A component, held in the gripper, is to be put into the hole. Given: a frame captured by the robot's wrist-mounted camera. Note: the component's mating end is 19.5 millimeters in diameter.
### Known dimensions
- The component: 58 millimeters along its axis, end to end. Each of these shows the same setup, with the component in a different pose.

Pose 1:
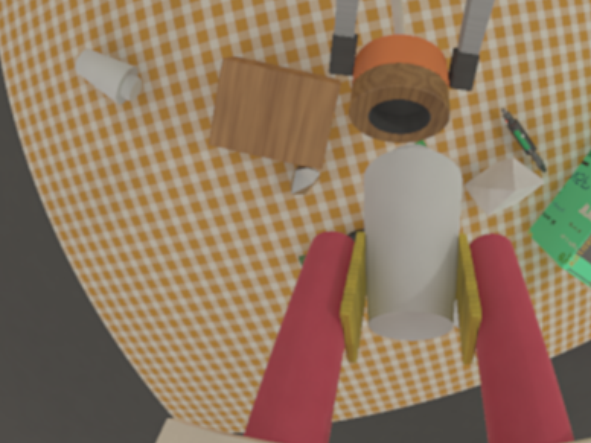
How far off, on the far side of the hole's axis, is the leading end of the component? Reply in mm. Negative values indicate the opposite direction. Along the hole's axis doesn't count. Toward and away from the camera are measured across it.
5

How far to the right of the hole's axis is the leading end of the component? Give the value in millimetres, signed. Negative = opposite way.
5

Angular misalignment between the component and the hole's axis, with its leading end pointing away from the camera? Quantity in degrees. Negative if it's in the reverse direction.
17
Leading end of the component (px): (413, 163)
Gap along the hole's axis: 15 mm

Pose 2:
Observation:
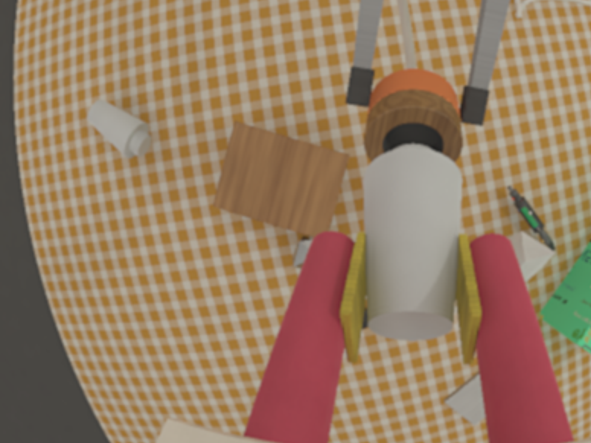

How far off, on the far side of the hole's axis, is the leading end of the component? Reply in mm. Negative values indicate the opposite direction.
0

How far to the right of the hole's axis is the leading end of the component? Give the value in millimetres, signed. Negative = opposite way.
0

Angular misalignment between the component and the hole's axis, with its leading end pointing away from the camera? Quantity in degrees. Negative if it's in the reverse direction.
0
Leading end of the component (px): (413, 163)
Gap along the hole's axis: 9 mm

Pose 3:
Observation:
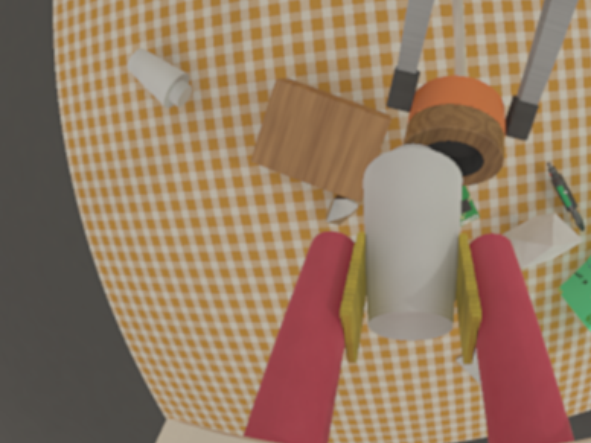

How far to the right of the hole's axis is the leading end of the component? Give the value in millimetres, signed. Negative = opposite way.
-13

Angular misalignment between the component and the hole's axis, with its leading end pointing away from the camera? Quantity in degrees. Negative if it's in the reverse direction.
11
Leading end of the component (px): (413, 163)
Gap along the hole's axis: 4 mm

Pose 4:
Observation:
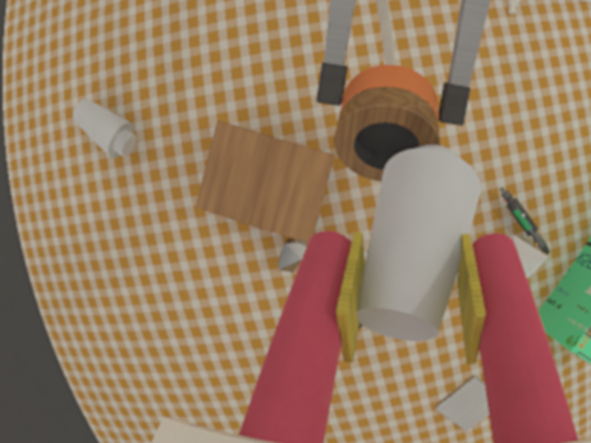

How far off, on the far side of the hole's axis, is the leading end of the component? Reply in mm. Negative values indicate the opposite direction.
6

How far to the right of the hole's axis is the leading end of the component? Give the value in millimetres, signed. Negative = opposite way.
17

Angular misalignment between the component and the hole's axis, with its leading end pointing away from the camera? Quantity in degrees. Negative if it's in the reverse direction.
0
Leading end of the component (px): (435, 165)
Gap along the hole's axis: 2 mm

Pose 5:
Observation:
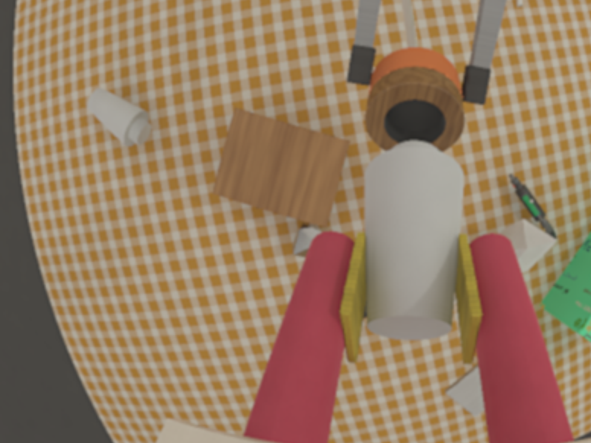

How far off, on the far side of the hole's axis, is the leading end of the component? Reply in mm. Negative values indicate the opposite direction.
5

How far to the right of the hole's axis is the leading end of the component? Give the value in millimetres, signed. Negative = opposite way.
0

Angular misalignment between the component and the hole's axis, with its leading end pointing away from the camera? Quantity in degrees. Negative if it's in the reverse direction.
-3
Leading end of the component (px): (414, 160)
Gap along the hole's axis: 13 mm

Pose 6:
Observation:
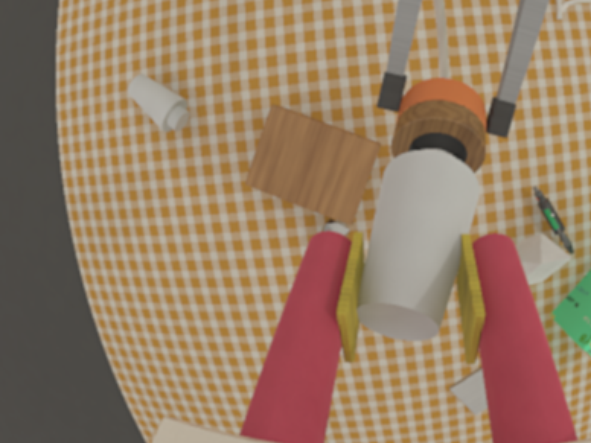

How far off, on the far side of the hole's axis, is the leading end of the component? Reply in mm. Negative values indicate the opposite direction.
-5

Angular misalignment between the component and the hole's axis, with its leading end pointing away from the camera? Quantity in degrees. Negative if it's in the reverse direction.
6
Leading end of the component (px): (435, 169)
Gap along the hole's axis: 12 mm

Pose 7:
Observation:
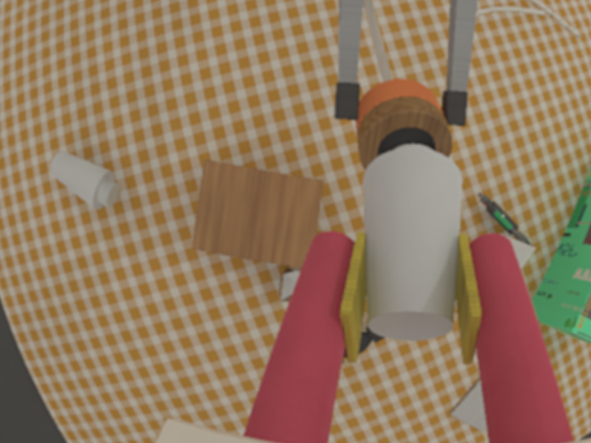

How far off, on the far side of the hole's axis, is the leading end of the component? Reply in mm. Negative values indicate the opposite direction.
-5

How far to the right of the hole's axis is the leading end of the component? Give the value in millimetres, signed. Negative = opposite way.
1

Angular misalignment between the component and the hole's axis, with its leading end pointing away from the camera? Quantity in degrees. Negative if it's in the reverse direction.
-2
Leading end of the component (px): (413, 163)
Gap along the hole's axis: 13 mm

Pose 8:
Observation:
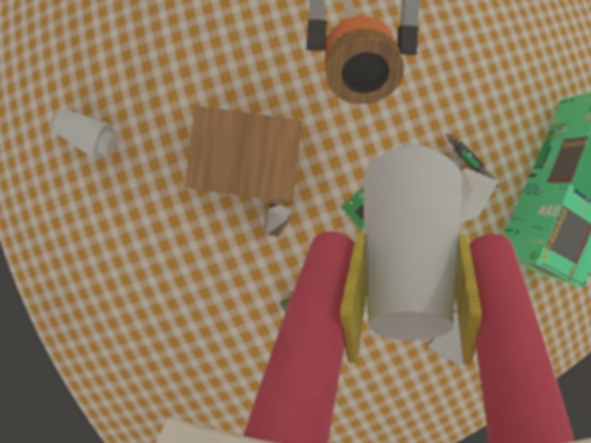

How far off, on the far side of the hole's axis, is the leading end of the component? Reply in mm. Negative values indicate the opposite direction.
2

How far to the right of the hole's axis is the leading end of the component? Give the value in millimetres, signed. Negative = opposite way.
9

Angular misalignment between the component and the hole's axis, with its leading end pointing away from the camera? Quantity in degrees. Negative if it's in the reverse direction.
3
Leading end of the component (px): (413, 163)
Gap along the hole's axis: 59 mm
